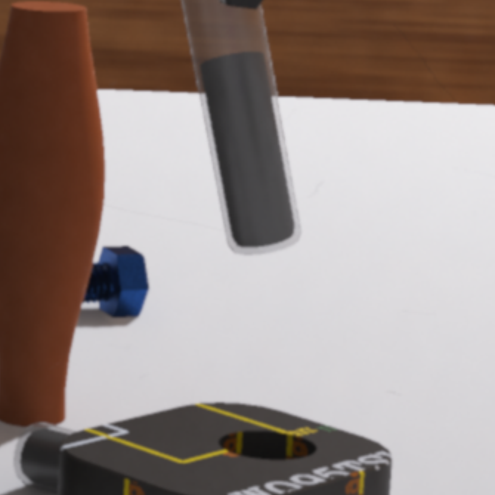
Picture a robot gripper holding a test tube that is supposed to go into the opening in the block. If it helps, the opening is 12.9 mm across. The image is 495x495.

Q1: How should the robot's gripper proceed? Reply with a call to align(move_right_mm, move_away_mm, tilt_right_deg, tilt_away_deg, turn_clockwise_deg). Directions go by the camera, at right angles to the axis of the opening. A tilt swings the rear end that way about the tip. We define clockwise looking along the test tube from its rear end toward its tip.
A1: align(1.9, 0.6, 13, 3, 0)
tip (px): [265, 244]
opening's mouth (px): [267, 445]
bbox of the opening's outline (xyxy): [218, 430, 316, 460]
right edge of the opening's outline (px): [316, 448]
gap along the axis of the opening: 26.9 mm
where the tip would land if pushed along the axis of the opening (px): [253, 445]
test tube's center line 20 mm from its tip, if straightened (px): [275, 91]
